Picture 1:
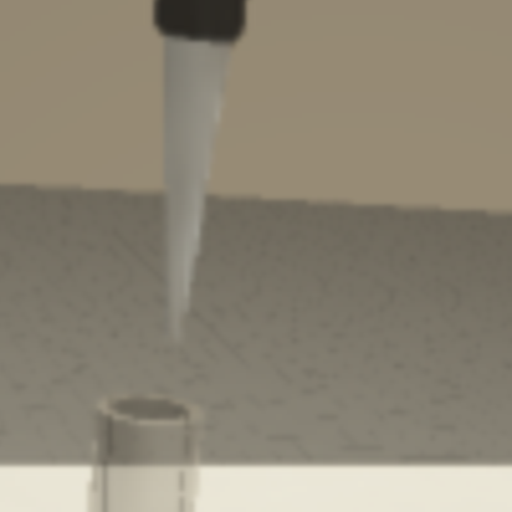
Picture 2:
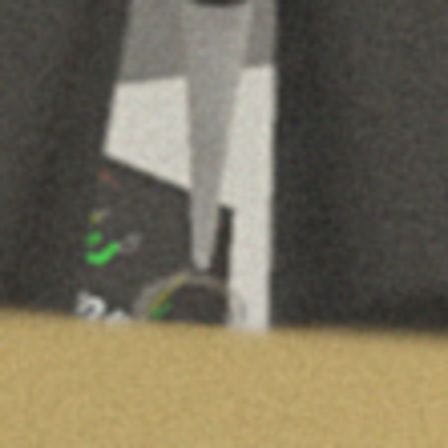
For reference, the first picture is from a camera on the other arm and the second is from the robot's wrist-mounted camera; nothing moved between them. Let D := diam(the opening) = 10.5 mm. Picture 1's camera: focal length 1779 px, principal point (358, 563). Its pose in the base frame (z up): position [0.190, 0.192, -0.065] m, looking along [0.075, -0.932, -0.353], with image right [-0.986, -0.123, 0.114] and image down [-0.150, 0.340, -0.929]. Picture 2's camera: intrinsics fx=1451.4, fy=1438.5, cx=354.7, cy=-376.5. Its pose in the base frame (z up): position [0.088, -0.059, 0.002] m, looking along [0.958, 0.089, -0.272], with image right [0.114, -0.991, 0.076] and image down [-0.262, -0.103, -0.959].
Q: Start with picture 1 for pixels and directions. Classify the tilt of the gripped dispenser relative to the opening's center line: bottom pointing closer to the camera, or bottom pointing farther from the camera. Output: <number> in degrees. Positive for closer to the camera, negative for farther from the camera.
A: 0.0
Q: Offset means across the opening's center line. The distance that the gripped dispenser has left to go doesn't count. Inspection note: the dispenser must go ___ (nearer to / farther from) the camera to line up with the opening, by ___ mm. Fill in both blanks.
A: Nearer to, 1.1 mm
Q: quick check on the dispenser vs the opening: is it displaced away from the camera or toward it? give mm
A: away from the camera, 1.1 mm
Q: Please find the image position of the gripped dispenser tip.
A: (173, 339)
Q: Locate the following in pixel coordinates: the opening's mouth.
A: (149, 408)
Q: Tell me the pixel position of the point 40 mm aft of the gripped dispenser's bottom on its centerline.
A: (198, 25)
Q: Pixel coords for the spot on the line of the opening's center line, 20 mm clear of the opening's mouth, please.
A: (161, 260)
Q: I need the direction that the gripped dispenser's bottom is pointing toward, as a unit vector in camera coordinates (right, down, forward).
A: [-0.11, 0.93, 0.35]
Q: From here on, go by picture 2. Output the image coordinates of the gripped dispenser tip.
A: (202, 264)
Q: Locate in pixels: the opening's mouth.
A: (190, 312)
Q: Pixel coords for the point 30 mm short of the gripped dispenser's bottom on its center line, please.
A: (214, 51)
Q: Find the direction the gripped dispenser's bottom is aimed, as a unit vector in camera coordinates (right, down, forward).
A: [-0.08, 0.96, 0.27]
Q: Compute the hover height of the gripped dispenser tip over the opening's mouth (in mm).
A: 9.4 mm
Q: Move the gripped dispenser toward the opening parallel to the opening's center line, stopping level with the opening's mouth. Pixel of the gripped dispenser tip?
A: (198, 327)
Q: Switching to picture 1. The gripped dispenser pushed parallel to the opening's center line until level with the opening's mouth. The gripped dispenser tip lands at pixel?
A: (168, 408)
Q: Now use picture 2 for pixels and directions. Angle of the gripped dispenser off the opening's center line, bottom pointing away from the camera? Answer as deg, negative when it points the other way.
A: 0.0
